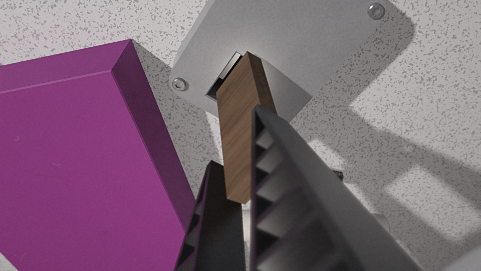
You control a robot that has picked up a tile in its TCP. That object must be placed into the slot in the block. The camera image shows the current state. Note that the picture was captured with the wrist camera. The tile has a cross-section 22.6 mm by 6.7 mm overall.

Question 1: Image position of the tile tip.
(237, 75)

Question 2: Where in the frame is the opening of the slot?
(228, 79)

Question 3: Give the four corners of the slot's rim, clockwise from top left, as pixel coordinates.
(236, 53), (251, 62), (221, 103), (206, 95)

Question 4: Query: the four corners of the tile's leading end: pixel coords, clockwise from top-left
(246, 50), (260, 58), (229, 98), (216, 92)

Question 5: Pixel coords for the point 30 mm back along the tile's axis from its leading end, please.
(246, 123)

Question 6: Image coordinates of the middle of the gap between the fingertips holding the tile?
(245, 144)

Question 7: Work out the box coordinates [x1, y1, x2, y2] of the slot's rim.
[206, 53, 251, 103]

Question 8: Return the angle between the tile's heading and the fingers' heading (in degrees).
8°

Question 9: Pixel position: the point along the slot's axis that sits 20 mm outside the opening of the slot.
(227, 104)

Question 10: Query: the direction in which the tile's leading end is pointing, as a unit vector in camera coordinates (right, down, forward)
[-0.11, -0.66, 0.74]

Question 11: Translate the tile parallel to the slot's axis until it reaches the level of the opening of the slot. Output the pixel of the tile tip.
(237, 72)

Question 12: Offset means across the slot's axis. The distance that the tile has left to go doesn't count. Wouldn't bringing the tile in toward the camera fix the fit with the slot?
No

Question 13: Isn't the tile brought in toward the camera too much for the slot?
Yes

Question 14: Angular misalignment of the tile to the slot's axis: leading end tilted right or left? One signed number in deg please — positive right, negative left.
-6

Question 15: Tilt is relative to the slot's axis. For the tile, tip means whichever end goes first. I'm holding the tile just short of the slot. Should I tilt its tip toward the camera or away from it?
Away from the camera.

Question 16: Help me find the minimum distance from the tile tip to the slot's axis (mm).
4.9 mm
